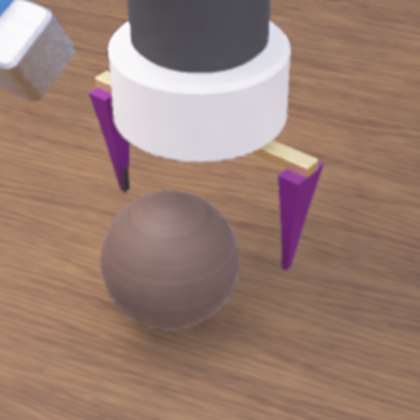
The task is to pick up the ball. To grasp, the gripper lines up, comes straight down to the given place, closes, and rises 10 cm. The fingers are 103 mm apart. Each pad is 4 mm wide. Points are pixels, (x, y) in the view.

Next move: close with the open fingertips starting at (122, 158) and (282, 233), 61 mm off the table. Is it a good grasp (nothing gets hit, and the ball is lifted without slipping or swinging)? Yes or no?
No
